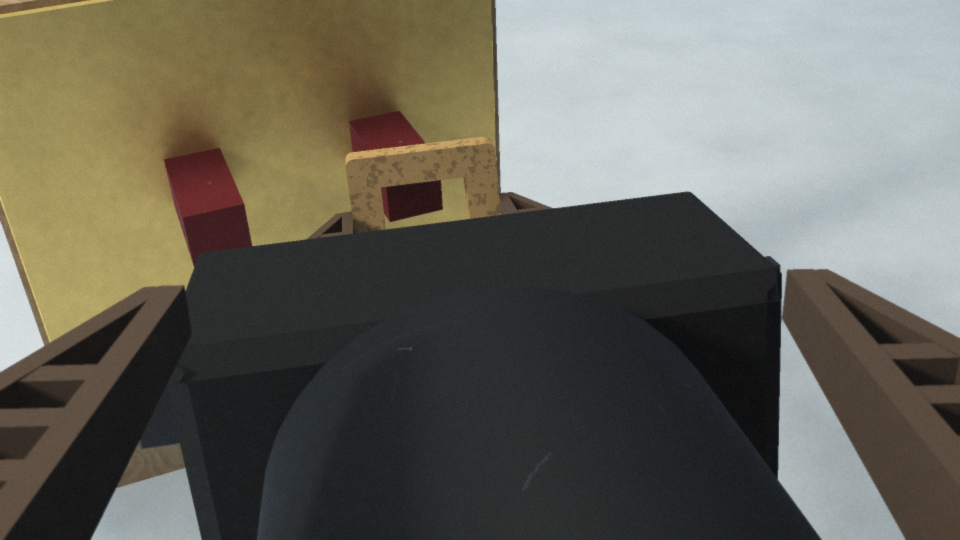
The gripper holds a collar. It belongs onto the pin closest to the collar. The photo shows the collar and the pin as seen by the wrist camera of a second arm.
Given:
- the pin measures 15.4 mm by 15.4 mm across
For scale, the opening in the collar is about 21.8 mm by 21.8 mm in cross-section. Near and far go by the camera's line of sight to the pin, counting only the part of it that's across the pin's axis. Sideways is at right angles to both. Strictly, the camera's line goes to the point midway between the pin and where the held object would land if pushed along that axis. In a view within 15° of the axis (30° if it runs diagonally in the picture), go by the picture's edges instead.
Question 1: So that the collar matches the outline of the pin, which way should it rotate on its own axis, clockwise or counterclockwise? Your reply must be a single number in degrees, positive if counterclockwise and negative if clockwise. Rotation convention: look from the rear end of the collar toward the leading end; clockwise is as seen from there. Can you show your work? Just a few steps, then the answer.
Across its leading end, its midline runs from (354, 222) to (496, 204)
Matched to the pin, that would run from (354, 223) to (496, 204)
So it's rolled about 0°
=> 0
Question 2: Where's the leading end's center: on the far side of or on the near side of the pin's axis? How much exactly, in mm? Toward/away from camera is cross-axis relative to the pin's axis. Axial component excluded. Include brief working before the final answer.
Leading end at (425, 213), pin at (414, 191)
Gap along the axis ≈ 8.6 mm
Pushed straight on, it lands at (415, 198)
Its miss has a component of 6.4 px to the far side
Scale that way ≈ 3.08 px/mm
Offset = 6.4 / 3.08 = 2.1 mm
=> 2.1 mm to the far side
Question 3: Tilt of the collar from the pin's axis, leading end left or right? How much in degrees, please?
6 degrees right
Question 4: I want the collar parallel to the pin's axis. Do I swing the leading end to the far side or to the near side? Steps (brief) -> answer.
If it were straight, the collar would be seen about 35° from end-on
It's seen about 18° from end-on
Its rear end leans 35 - 18 = 17° to the near side, so its leading end points to the far side
=> near side
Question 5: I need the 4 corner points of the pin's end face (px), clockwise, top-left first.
(384, 172), (439, 160), (442, 209), (389, 222)
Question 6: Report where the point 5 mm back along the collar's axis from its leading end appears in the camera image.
(427, 219)
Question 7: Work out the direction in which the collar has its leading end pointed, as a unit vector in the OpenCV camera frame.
[-0.13, -0.35, 0.93]
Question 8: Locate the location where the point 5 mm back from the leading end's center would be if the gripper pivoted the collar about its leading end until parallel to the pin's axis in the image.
(432, 222)
